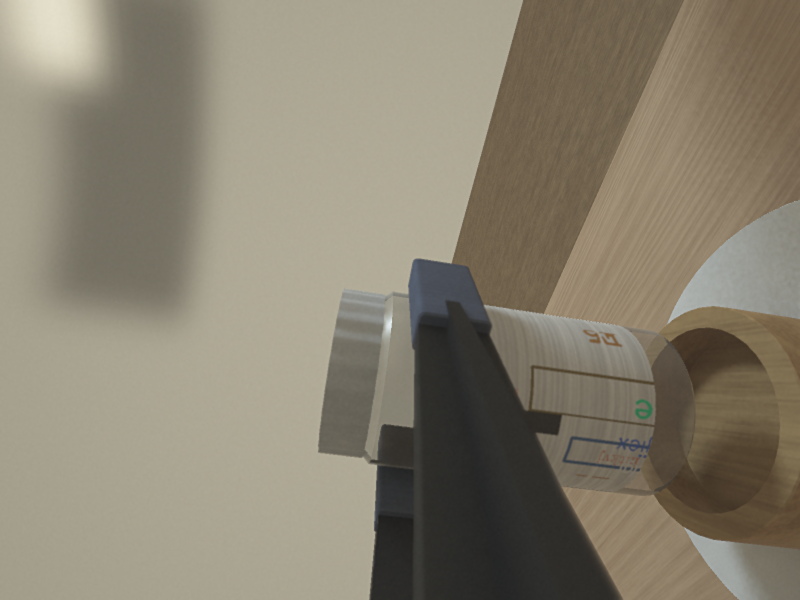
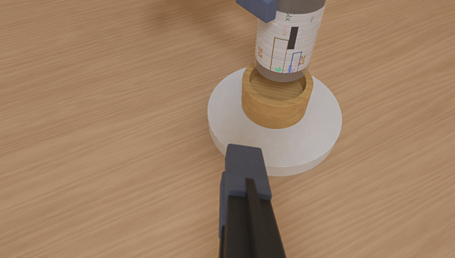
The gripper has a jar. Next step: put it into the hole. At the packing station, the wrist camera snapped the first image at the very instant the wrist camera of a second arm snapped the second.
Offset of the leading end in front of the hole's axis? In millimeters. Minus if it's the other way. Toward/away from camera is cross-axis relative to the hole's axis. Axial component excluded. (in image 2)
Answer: -0.5
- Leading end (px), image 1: [640, 409]
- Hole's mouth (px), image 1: [697, 415]
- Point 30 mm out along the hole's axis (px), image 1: [606, 403]
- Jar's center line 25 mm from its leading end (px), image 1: [564, 399]
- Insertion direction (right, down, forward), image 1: [0.99, 0.15, 0.08]
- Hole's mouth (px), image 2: [277, 79]
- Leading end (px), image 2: [280, 64]
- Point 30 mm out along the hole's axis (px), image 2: [281, 55]
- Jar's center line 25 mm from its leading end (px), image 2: [284, 42]
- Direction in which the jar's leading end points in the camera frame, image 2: [0.00, 0.60, 0.80]
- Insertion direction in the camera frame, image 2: [0.00, 0.60, 0.80]
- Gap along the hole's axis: 18.5 mm
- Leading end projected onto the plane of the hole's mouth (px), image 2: [278, 79]
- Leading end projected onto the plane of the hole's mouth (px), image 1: [695, 417]

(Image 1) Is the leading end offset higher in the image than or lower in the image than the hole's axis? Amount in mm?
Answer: Lower, 0.5 mm
